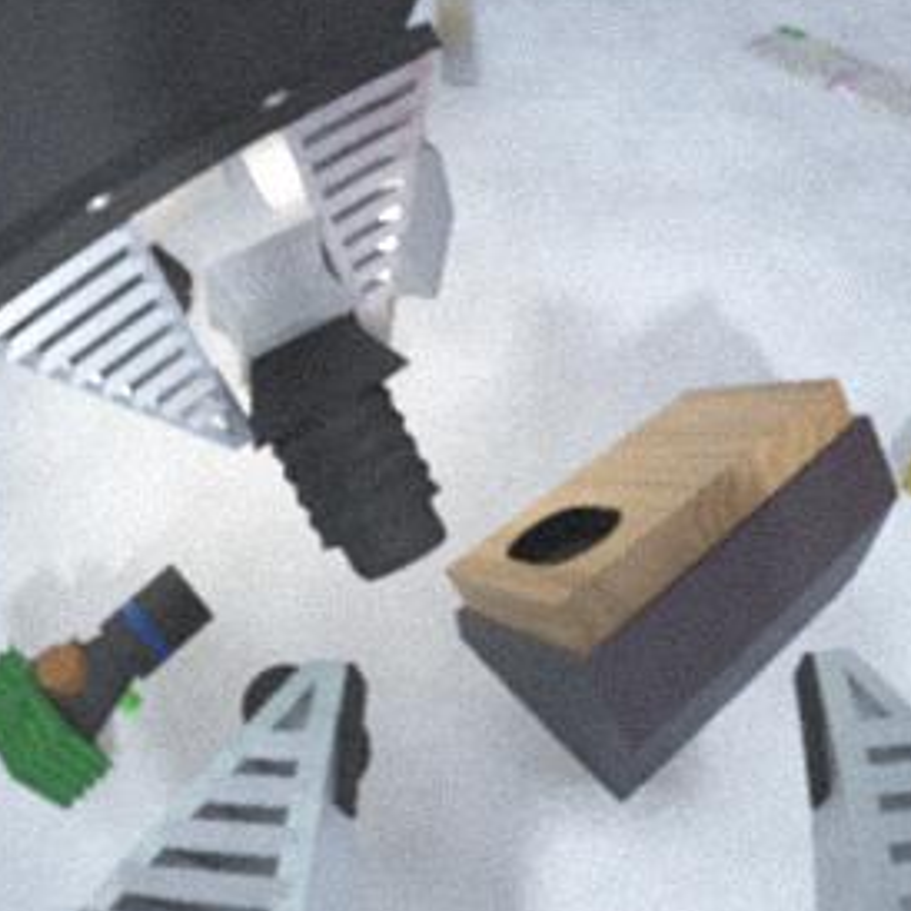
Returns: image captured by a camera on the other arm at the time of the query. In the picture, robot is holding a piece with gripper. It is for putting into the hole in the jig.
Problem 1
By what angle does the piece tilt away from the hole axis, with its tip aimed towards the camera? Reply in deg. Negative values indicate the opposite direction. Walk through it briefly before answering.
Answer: If it were straight, the piece would be seen about 74° from end-on
It's seen about 82° from end-on
Its rear end leans 82 - 74 = 8° farther from the camera, so its tip points closer to the camera
Answer: 8
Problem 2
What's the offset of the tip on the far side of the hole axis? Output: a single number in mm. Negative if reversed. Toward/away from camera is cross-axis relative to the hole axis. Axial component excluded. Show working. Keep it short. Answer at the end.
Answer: Tip at x=401, y=557, hole at x=561, y=534
Gap along the axis ≈ 14.6 mm
Pushed straight in, it lands at x=438, y=615
Its miss has a component of 6.3 px closer to the camera
Scale that way ≈ 1.69 px/mm
Offset = 6.3 / 1.69 = 3.7 mm
Answer: -3.7
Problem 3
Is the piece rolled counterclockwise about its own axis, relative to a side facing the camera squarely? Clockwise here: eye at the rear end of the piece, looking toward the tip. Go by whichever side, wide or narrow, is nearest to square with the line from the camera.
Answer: yes
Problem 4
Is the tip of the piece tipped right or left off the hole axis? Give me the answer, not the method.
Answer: left
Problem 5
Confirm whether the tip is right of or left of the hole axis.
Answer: left
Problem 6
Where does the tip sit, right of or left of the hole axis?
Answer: left
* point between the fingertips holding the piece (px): x=310, y=392
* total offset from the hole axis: 30.6 mm
